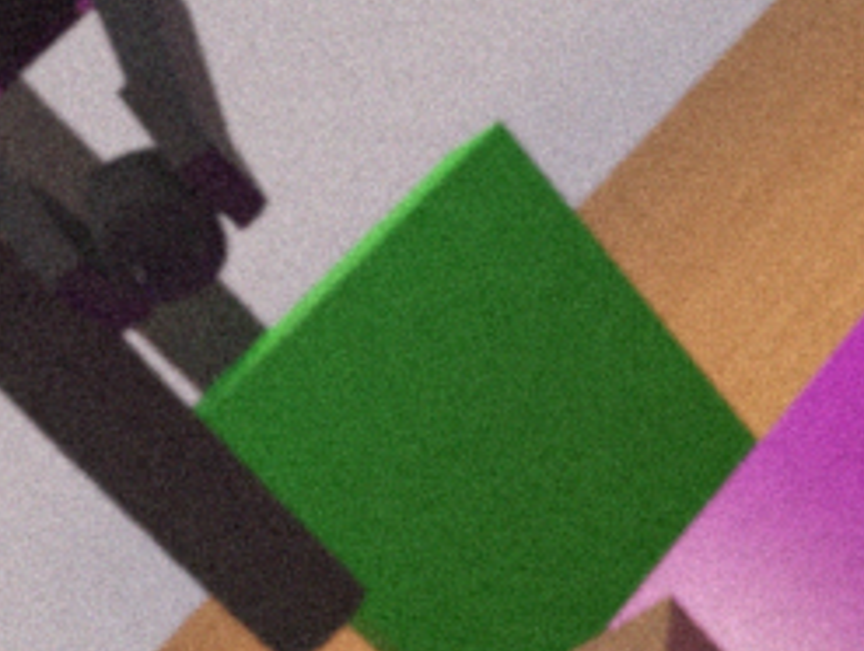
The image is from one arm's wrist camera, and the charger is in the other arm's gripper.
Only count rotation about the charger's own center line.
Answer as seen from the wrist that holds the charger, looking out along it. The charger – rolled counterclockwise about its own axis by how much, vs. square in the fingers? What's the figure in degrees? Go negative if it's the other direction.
+19
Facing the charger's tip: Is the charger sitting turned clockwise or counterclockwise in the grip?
Clockwise
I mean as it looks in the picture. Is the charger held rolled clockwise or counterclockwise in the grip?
Clockwise
